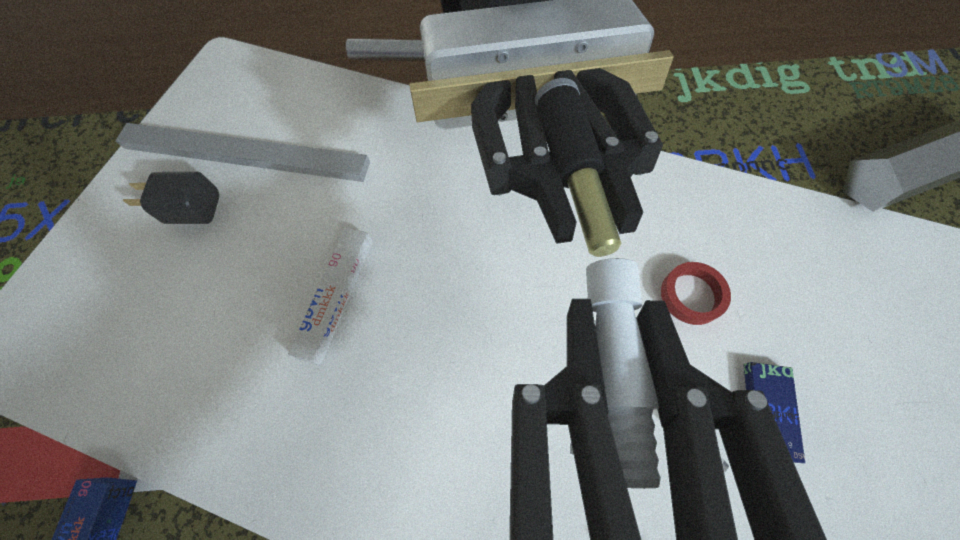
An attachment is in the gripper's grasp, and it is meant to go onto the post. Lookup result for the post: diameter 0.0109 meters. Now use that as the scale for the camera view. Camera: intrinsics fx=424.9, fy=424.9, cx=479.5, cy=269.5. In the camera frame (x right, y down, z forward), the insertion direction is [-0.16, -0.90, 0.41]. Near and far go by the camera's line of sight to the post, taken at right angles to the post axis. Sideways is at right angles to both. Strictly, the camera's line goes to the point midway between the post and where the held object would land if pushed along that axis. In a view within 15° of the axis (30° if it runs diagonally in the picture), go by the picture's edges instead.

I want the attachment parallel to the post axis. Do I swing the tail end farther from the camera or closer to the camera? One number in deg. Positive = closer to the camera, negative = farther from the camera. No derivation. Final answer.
0.3

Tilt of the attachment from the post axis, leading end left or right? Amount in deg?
Right, 11.7 degrees

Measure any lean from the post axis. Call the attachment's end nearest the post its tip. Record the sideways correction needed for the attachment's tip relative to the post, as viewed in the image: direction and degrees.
Left, 11.7°
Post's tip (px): (605, 250)
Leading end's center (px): (611, 267)
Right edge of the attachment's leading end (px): (637, 264)
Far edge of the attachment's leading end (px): (613, 274)
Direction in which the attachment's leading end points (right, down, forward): [0.03, -0.94, 0.34]

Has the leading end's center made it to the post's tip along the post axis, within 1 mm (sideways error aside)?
No
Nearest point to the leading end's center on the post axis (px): (611, 267)
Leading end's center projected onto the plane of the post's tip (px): (605, 250)
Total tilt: 11.8 degrees
